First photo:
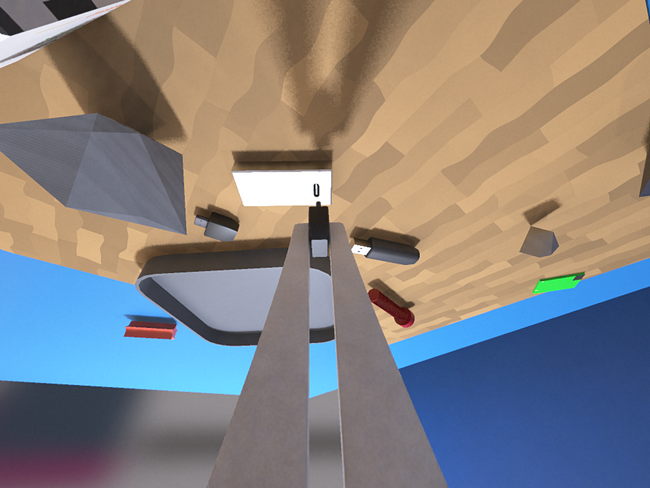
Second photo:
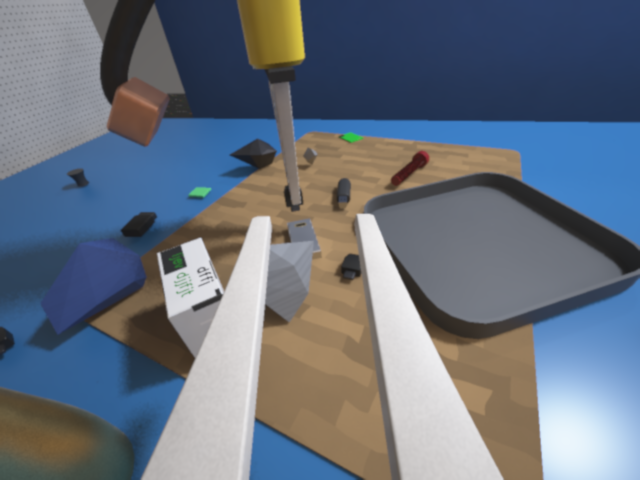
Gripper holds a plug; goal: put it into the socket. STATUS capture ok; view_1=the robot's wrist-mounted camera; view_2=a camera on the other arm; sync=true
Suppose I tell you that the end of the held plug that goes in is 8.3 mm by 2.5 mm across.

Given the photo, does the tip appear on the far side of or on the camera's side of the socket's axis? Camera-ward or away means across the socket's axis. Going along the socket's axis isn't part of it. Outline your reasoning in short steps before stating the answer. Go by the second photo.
The second photo: tip at [295, 210], socket at [300, 224]
The first photo: tip at [318, 207], socket at [316, 190]
Let g be the gap along the axis, d the offset away from the second photo's camera, and s the offset to the right in the second photo
s ≈ -2.4 mm
In the second photo it looks 13.0 mm out along the axis: 0.81 g + 0.59 d = 13.0
In the first photo it looks 1.1 mm across the axis (right is positive): 1.0 d - 0.03 s = 1.1
Solving: g = 15.3 mm, d = 1.0 mm
Answer: far side

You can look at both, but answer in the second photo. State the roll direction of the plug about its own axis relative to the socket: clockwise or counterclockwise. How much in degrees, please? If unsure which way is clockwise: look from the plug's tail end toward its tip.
0°

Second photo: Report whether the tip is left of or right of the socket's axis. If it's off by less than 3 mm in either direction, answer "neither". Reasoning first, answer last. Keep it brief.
Tip at [295, 210], socket at [300, 224]
Gap along the axis ≈ 15.3 mm
Pushed straight in, it lands at [297, 224]
Its miss has a component of 2.6 px left
Scale that way ≈ 1.09 px/mm
Offset = 2.6 / 1.09 = 2.4 mm
Answer: neither

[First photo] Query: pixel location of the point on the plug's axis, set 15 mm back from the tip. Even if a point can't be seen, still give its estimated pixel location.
[319, 231]

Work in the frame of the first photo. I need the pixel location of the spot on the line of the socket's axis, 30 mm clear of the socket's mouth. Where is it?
[315, 234]

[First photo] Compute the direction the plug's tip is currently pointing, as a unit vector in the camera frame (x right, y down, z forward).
[-0.04, -0.78, 0.63]

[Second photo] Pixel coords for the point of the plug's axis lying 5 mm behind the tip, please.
[294, 205]

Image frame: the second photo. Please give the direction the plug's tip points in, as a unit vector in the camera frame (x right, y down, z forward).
[0.08, 0.78, 0.62]

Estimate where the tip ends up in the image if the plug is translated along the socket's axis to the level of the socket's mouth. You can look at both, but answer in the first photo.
[318, 186]
